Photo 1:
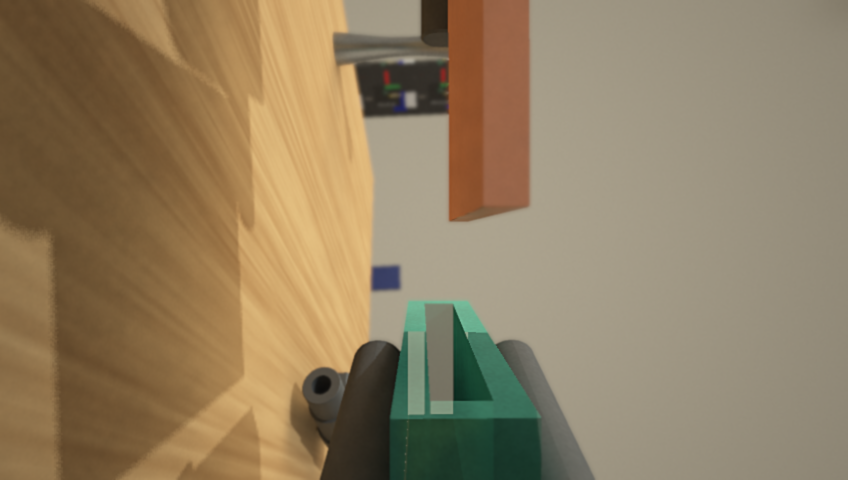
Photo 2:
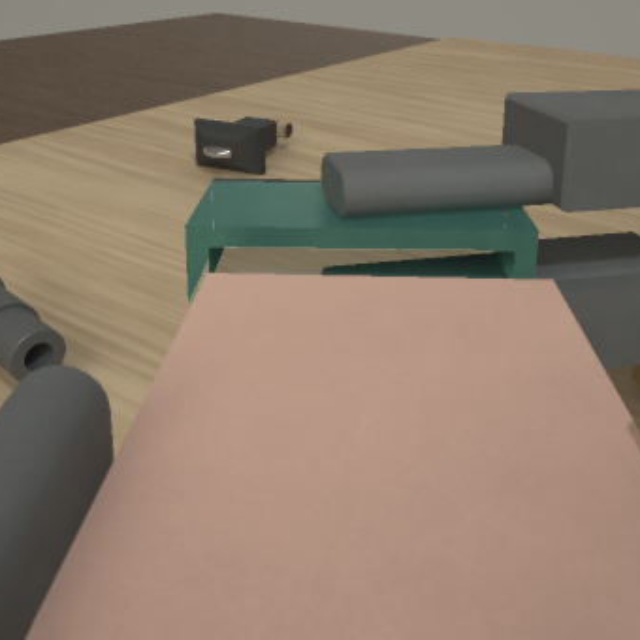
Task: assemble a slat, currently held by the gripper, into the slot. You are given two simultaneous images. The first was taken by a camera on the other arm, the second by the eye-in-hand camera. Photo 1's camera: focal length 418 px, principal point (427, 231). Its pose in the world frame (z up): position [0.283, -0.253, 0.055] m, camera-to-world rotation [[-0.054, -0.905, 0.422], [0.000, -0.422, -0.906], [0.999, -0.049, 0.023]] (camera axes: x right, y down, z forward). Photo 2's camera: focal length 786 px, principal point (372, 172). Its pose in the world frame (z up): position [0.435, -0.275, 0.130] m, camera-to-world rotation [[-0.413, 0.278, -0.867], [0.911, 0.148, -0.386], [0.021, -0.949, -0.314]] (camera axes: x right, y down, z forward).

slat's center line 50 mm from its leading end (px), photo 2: (387, 467)
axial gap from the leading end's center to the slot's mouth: 23.3 mm
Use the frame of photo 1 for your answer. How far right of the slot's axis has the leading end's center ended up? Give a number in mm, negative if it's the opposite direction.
5.4
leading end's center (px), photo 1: (473, 217)
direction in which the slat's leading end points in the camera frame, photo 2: [-0.01, -0.27, 0.96]
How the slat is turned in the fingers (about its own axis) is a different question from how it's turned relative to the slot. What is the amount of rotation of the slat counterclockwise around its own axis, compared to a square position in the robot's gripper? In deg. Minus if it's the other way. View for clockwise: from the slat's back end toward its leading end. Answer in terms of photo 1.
0
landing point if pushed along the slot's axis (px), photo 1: (473, 337)
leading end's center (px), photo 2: (380, 290)
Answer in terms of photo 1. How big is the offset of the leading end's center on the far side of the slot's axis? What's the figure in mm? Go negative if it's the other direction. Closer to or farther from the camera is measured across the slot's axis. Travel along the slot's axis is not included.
-2.1
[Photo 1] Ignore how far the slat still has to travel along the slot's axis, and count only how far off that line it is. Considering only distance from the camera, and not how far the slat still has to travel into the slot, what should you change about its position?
Move it farther from the camera
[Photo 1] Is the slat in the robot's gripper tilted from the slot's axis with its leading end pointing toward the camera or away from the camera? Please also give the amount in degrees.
toward, 1°
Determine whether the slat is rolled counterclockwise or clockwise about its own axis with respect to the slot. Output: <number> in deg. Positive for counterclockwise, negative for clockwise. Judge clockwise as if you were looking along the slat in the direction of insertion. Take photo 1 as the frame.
0
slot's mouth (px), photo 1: (445, 333)
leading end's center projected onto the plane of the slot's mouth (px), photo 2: (375, 244)
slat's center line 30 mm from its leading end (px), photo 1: (473, 62)
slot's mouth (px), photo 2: (362, 267)
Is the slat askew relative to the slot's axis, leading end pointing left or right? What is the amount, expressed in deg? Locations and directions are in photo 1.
0°
